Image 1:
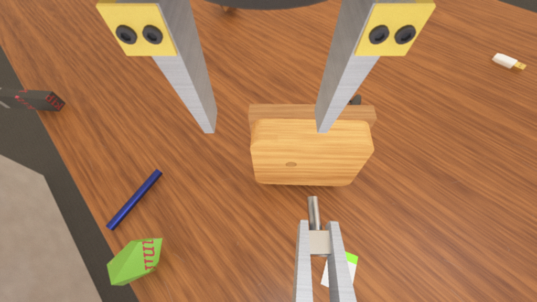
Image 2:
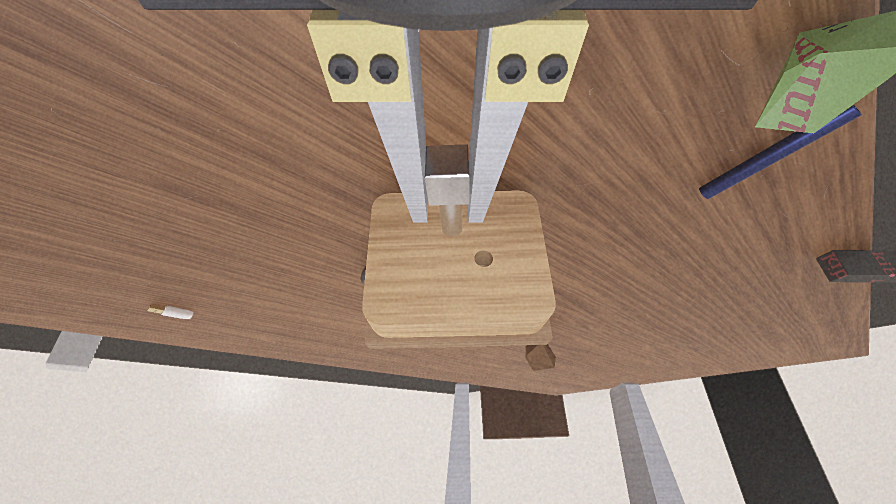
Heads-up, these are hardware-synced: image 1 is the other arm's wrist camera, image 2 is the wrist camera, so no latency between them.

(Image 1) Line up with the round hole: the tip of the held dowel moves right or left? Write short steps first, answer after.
Tip at (312, 198), round hole at (291, 164)
Gap along the axis ≈ 28.2 mm
Pushed straight in, it lands at (310, 165)
Its miss has a component of 19.3 px right
Scale that way ≈ 1.22 px/mm
Offset = 19.3 / 1.22 = 15.8 mm
Answer: Left

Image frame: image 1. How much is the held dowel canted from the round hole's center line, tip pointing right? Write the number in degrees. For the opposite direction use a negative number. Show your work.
Tip at (312, 198)
30 mm back along its center line: (316, 239)
If it were straight, that would be at (314, 239)
The difference has a component of 2.3 px right
At about 1.46 px/mm, that's 2.3 / 1.46 = 1.6 mm
Its rear end leans asin(1.6 / 30) = 3° that way, so its tip points left
Answer: -3

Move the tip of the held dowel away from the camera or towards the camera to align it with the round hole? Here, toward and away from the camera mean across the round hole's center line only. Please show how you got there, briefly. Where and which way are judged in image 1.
Image 1: tip at (312, 198), round hole at (291, 164)
Image 2: tip at (452, 227), round hole at (483, 258)
Let g be the gap along the axis, d the offset away from image 1's camera, and s the offset to the right in image 1
s ≈ 15.9 mm
In image 1 it looks 25.7 mm out along the axis: 0.88 g + 0.47 d - 0.02 s = 25.7
In image 2 it looks 10.6 mm out along the axis: 0.48 g + 0.83 d - 0.3 s = 10.6
Solving: g = 28.5 mm, d = 2.1 mm
Answer: Towards

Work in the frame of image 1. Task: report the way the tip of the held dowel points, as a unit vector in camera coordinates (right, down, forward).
[0.00, -0.86, 0.50]

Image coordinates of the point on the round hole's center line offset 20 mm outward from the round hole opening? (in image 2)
(487, 237)

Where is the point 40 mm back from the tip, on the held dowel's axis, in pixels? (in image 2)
(446, 160)

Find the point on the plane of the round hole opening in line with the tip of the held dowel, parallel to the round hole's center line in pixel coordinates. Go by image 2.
(451, 258)

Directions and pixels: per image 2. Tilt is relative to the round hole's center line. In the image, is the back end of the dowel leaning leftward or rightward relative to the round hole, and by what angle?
Leftward, 3°
